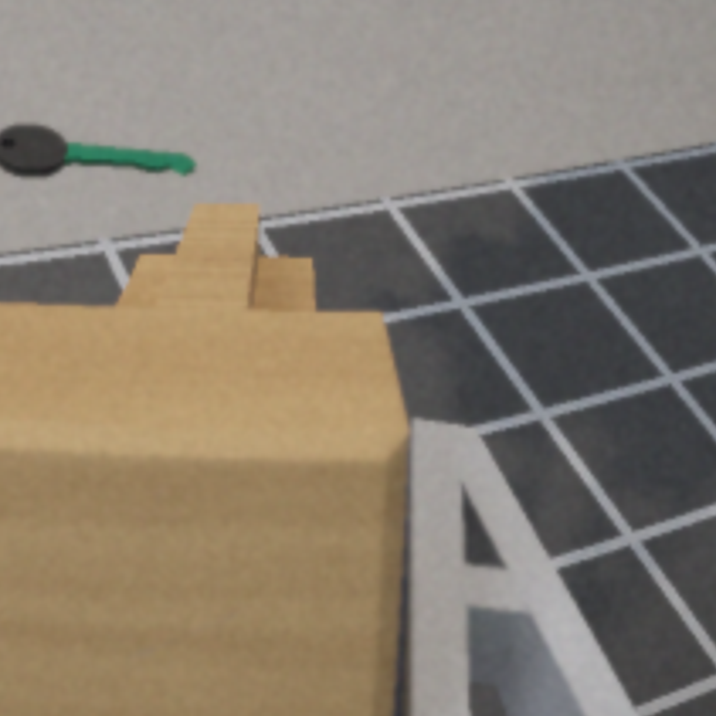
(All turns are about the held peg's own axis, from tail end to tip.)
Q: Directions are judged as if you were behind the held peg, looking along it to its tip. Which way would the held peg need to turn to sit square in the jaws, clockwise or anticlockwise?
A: clockwise
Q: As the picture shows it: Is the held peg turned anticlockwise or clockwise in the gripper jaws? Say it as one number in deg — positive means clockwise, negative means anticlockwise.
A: -8
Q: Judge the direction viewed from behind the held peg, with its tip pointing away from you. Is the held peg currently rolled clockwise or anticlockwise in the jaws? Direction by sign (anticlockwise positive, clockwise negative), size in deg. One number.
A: 8
